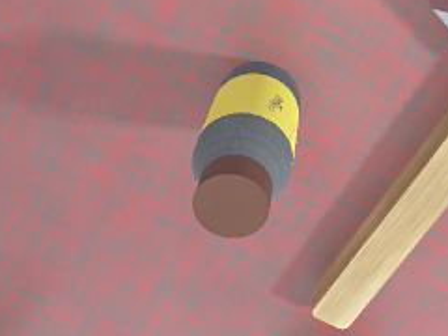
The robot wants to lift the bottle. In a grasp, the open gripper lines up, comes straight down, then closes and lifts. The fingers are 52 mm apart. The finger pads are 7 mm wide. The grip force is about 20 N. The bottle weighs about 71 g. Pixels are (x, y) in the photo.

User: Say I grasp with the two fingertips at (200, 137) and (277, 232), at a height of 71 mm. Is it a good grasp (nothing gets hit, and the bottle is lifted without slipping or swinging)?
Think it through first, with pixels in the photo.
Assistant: Way in: clear.
The fingers overlap it by 20 mm from their tips.
Width at the pads: 32 mm
Once gripped, the pads press on it about 30° from head-on.
Weight: about 71 g
Center of mass: (248, 139), 2 mm horizontally from the middle of where it's gripped
The pads can hold that.
Answer: Yes.
